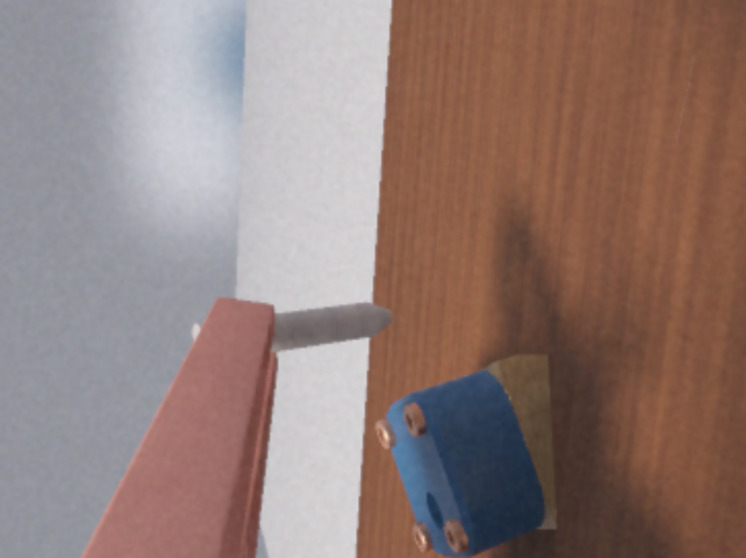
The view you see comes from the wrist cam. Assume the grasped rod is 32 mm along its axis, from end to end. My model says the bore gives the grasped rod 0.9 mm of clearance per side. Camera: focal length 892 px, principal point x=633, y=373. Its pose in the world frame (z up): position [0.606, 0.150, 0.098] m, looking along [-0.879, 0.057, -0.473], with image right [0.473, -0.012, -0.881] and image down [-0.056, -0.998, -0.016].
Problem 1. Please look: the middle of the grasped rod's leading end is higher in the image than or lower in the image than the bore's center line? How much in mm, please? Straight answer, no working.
38.2 mm higher
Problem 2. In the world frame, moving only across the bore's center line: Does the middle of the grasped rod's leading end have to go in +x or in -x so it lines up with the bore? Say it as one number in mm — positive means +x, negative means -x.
-19.3
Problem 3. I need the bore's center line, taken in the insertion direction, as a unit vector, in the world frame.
[-0.03, 0.31, -0.95]
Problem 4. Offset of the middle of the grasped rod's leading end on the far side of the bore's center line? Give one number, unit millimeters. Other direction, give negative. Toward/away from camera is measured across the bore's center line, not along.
-22.1
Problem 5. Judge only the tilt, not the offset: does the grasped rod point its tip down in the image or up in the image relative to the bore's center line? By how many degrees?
5.6° down
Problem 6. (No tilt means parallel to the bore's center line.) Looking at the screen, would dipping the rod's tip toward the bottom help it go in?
No
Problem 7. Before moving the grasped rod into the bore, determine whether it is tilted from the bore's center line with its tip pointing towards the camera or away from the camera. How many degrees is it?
8.9° away
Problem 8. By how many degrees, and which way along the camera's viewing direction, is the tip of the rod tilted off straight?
8.9° away from the camera
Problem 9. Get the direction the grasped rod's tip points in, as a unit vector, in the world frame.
[-0.18, 0.20, -0.96]
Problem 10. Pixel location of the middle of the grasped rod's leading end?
x=389, y=316
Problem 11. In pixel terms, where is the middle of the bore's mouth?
x=434, y=511
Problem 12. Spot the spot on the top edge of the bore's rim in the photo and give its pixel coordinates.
x=428, y=492
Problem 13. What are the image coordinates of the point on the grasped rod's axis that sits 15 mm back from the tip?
x=306, y=328
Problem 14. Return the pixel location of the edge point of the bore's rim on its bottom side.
x=441, y=530
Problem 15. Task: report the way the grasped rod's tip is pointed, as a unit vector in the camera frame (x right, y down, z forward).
[0.76, -0.17, 0.63]
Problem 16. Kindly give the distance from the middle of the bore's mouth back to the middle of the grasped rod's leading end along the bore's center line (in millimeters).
2.3
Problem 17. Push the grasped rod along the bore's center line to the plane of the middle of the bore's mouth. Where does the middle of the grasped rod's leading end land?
x=401, y=313
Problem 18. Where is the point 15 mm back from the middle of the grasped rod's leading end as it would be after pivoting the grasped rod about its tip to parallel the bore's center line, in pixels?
x=305, y=339
